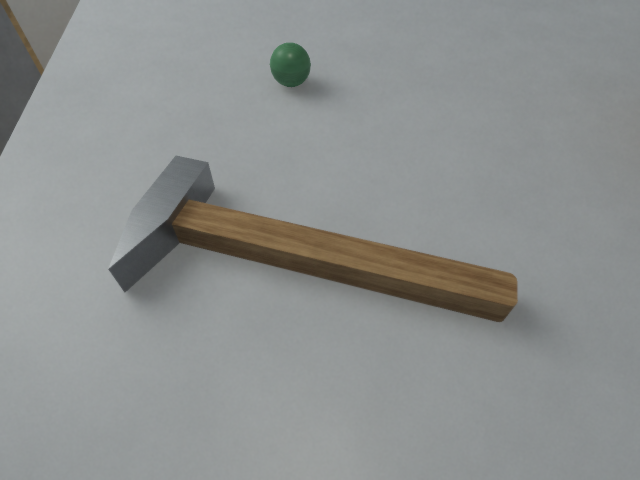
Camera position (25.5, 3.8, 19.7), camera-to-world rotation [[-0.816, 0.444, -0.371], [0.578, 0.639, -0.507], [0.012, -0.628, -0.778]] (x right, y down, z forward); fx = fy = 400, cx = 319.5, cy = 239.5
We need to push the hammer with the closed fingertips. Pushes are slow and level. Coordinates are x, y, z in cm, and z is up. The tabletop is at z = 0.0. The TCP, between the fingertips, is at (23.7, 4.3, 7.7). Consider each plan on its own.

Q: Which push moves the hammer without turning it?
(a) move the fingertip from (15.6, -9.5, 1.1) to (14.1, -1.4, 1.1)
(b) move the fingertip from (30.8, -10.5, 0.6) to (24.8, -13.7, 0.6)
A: (b)
